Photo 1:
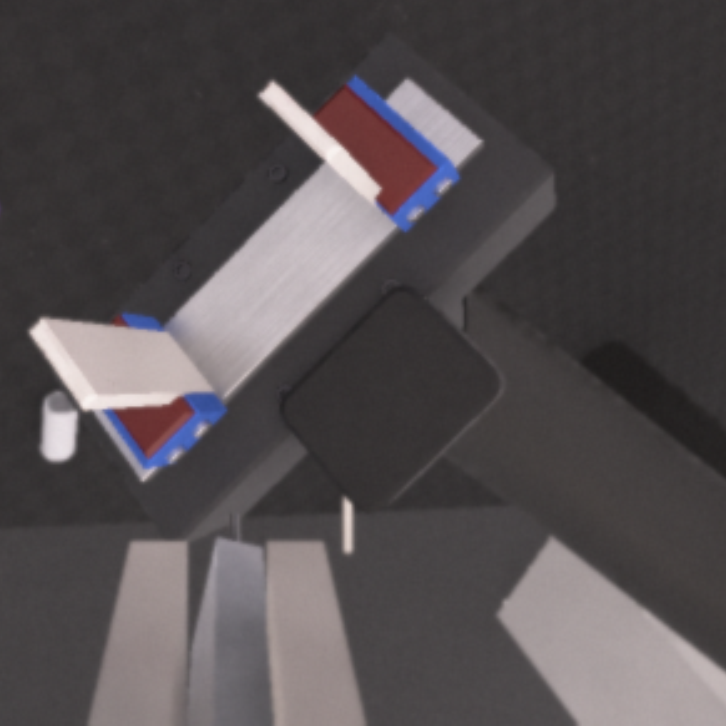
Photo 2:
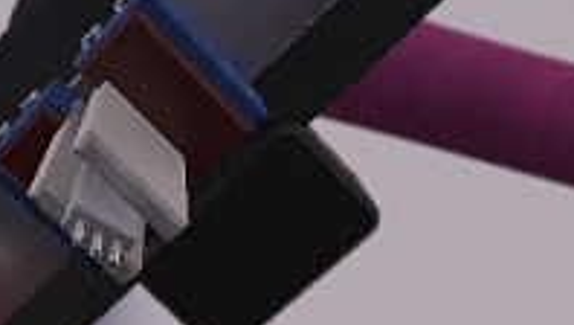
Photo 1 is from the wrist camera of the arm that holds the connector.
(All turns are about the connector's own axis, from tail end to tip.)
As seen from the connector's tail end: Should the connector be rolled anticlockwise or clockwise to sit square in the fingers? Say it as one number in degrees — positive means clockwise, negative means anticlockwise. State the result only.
-13

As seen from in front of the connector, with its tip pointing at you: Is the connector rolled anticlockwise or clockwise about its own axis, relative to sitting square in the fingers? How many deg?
13° anticlockwise

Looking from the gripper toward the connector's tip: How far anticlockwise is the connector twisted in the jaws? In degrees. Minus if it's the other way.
-13
